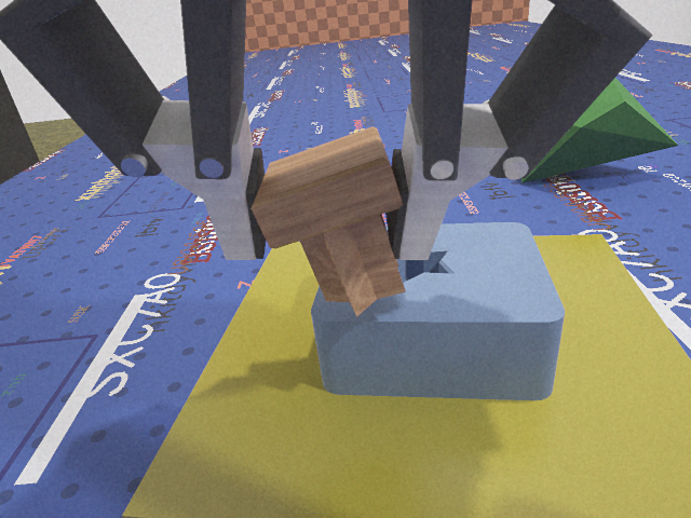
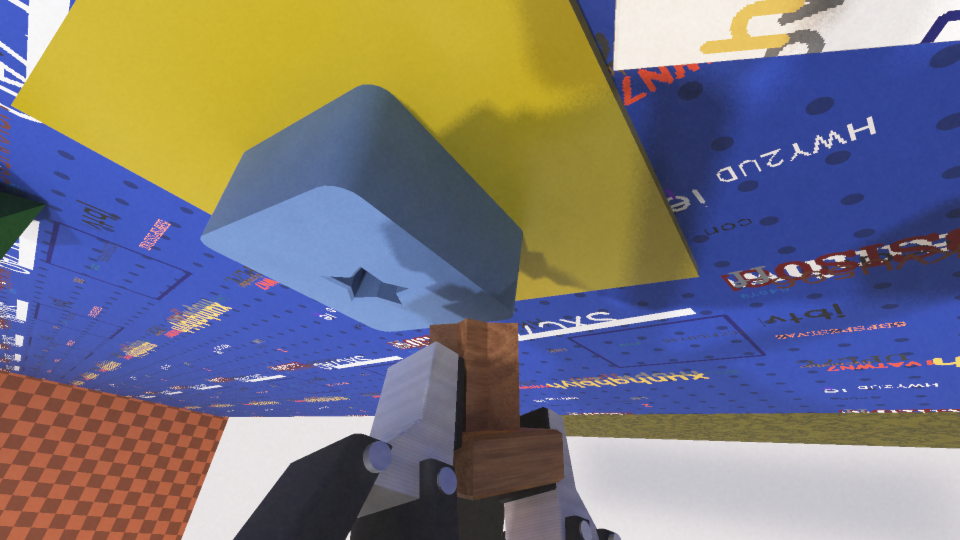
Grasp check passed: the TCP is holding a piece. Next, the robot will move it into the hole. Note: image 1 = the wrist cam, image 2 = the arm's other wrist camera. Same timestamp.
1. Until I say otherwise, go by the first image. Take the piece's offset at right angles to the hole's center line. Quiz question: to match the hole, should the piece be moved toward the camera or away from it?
Away from it

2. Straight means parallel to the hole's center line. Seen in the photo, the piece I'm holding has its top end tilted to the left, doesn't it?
Yes

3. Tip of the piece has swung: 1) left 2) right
2

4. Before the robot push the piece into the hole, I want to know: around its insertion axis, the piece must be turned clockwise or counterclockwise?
Clockwise
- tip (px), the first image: (367, 288)
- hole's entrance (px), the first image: (416, 260)
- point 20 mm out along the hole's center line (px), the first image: (414, 204)
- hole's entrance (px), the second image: (371, 289)
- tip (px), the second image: (475, 326)
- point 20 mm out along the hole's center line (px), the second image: (352, 356)
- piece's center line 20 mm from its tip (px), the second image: (475, 405)
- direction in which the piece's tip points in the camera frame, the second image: [0.00, -0.96, 0.28]
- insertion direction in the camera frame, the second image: [0.14, -0.88, 0.45]
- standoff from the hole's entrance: 9 mm
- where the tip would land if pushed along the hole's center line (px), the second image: (480, 294)
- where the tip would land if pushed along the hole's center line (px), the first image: (370, 315)

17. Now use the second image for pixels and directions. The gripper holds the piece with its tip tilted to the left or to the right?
The tip is tilted to the left.

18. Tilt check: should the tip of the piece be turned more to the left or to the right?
right
